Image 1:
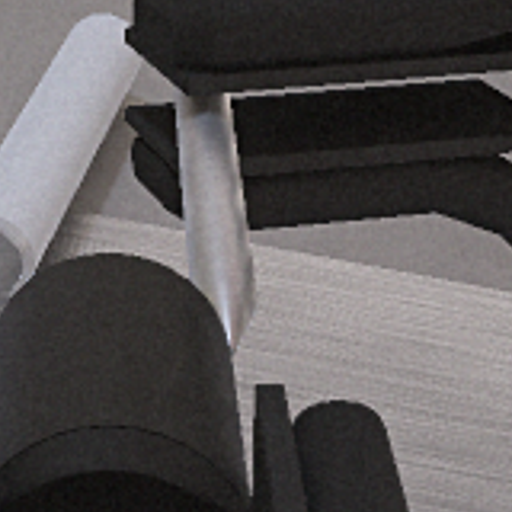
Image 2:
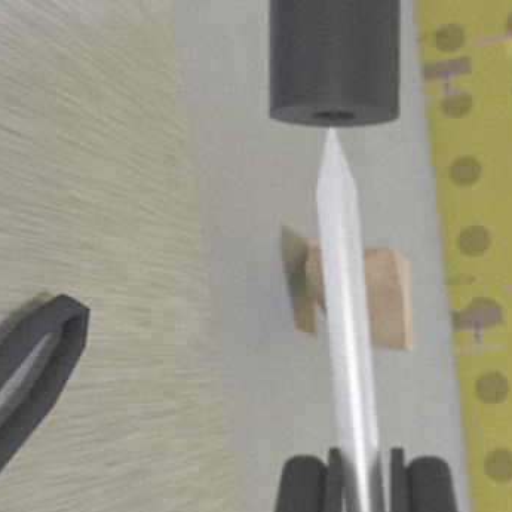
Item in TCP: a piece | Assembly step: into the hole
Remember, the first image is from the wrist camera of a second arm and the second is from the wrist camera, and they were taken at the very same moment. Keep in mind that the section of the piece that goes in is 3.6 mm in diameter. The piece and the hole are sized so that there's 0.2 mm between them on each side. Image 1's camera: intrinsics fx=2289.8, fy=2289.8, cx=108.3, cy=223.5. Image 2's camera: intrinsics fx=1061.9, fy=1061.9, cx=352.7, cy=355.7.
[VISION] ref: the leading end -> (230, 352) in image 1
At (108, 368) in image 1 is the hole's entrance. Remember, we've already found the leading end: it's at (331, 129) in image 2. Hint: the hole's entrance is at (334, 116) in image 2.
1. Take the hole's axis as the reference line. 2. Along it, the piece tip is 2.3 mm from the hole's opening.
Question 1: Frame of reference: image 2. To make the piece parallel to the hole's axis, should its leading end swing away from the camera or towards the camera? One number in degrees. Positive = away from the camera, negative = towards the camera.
0

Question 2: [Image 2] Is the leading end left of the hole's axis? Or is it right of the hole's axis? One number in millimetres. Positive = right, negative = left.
0

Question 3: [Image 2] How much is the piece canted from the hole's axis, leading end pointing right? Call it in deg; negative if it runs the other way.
-5

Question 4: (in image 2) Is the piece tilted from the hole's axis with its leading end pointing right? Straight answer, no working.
No

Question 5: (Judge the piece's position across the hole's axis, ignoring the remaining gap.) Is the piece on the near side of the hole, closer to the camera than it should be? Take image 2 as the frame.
Yes
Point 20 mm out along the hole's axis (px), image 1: (108, 236)
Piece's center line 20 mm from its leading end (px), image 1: (212, 195)
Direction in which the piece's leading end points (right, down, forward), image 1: [0.00, 0.42, -0.91]
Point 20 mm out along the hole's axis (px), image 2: (333, 327)
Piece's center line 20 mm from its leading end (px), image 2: (351, 353)
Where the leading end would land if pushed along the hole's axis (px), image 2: (331, 103)
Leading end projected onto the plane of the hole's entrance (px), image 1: (232, 369)

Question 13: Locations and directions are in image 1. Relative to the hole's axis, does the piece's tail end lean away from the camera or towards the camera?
Towards

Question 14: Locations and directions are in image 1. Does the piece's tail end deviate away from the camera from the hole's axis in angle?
No

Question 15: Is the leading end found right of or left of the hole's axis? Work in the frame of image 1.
Right

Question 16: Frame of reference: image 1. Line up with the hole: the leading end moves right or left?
Left
